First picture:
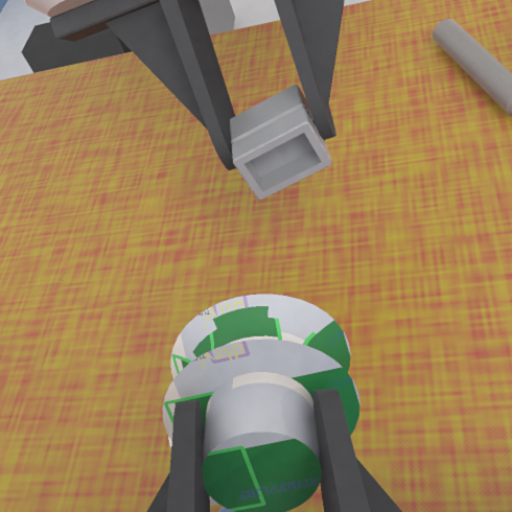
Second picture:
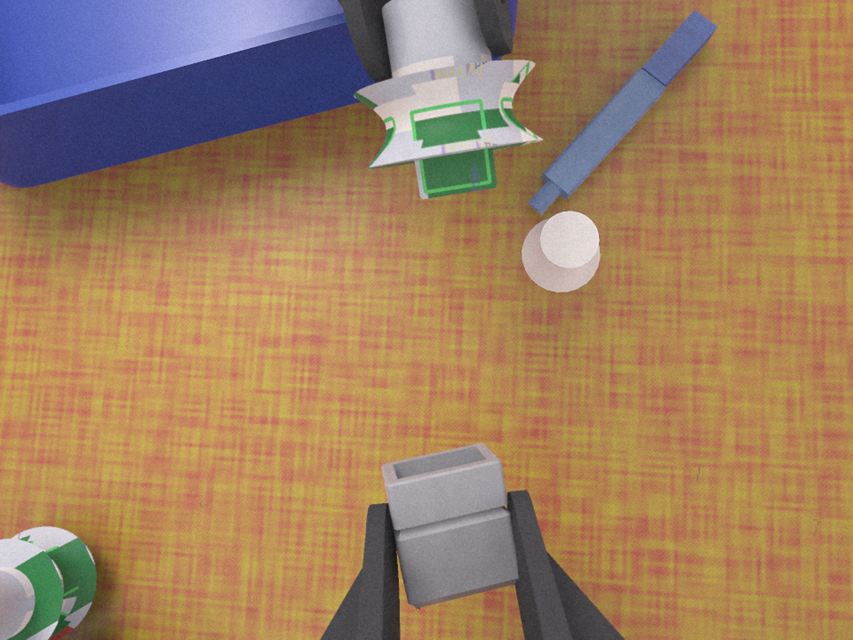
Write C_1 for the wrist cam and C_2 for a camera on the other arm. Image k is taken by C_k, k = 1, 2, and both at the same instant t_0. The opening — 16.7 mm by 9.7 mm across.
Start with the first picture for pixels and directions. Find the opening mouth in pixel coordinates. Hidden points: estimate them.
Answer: (282, 162)
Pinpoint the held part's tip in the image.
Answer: (259, 339)
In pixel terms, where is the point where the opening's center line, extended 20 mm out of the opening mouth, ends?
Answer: (292, 208)
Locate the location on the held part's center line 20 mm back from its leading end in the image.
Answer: (260, 410)
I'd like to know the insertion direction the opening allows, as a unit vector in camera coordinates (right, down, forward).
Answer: [-0.03, -0.54, 0.84]
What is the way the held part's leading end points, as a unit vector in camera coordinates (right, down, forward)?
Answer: [0.04, -0.42, 0.91]
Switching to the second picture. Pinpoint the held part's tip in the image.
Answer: (459, 193)
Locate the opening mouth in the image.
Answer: (438, 462)
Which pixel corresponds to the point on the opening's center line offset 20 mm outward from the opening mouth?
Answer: (419, 358)
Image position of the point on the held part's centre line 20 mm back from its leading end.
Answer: (444, 85)
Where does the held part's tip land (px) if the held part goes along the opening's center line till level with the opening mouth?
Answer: (502, 440)
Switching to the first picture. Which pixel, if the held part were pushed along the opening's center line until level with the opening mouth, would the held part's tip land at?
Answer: (243, 201)
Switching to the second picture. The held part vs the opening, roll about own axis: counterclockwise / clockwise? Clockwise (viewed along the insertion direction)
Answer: Clockwise
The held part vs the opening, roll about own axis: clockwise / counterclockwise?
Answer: Clockwise
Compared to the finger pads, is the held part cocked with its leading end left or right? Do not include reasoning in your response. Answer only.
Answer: Left
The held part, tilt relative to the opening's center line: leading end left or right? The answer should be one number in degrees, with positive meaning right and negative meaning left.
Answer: -1
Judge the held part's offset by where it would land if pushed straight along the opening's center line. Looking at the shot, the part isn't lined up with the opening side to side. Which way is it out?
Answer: Right
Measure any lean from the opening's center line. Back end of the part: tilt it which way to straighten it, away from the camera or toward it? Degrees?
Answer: Away from the camera, 9°
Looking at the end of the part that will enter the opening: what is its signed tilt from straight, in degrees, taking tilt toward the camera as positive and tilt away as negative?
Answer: -9°
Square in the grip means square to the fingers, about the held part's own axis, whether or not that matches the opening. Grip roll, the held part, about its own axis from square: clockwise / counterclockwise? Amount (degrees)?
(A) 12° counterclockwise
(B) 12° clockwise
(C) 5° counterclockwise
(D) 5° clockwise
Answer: A
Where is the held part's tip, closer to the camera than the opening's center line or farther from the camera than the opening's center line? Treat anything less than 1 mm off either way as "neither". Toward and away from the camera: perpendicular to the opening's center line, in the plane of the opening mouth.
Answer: Farther
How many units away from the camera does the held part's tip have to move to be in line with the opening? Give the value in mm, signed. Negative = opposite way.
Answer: -7.2
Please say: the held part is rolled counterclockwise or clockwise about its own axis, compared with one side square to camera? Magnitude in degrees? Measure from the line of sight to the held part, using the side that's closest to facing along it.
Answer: 1° clockwise
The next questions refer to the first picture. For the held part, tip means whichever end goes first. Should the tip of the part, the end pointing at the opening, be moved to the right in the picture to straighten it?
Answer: No
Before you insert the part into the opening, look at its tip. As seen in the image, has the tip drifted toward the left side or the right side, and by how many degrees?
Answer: The right side, 3 degrees
